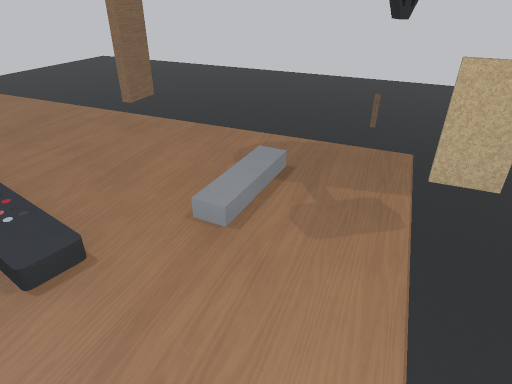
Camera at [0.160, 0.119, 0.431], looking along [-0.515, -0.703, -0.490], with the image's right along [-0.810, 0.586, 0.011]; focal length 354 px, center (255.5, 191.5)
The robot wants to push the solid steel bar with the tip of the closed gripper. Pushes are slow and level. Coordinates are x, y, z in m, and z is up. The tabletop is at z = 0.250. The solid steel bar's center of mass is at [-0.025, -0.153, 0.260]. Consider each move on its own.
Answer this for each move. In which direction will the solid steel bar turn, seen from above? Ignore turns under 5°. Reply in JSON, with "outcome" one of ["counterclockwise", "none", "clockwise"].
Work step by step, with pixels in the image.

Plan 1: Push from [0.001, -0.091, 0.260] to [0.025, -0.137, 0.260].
Center of mass: [245, 179]
Path: [259, 213] to [210, 200]
Looking along the push, its line passes 0.052 m left of the center of mass.
Pushing on the left turns it clockwise.
Answer: {"outcome": "clockwise"}

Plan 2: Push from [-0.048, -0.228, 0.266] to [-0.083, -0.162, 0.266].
Center of mass: [245, 179]
Path: [225, 147] to [282, 159]
Looking along the push, its line passes 0.055 m left of the center of mass.
Pushing on the left turns it clockwise.
Answer: {"outcome": "clockwise"}

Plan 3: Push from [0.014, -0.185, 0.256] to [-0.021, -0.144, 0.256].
Center of mass: [245, 179]
Path: [197, 181] to [246, 188]
Looking along the push, its line passes 0.009 m right of the center of mass.
Pushing on the right turns it counterclockwise.
Answer: {"outcome": "counterclockwise"}
